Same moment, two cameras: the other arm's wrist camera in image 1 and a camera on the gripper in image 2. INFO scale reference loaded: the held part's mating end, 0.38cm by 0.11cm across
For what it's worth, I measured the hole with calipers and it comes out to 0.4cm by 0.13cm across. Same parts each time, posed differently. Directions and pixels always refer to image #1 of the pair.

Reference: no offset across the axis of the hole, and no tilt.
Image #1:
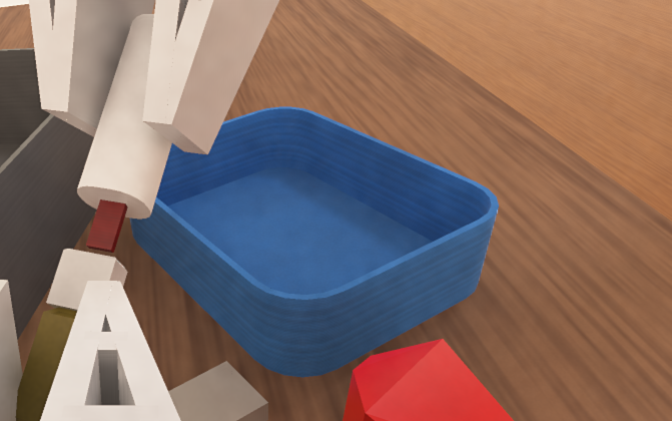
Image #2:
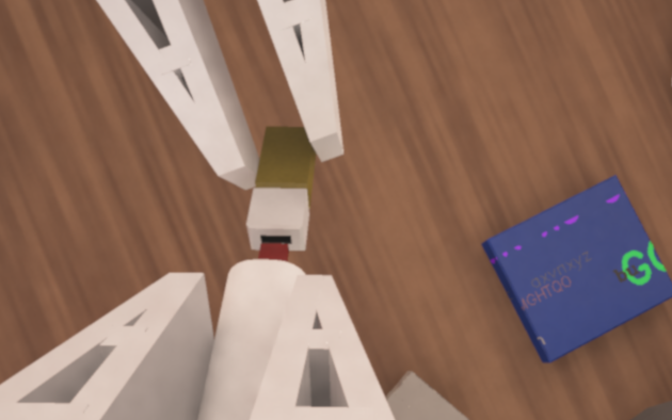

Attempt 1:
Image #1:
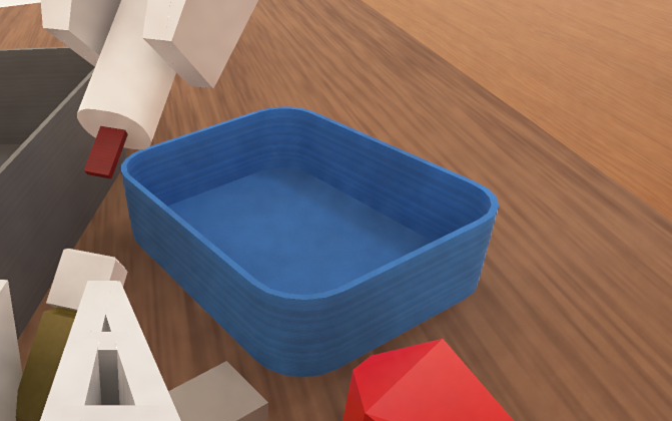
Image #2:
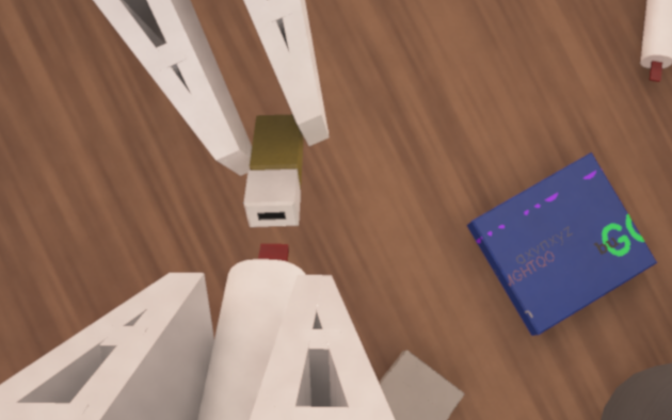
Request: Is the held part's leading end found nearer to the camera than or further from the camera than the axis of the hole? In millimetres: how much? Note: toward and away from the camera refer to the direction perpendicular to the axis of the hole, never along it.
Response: nearer, 2.6 mm
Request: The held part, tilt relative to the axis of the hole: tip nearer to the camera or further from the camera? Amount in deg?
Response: further, 1°
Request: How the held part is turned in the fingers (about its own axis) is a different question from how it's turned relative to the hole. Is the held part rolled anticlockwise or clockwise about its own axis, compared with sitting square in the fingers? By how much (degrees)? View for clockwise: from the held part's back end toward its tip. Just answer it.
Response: 0°
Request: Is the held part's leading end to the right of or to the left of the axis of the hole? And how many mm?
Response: left, 3.2 mm
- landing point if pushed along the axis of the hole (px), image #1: [74, 245]
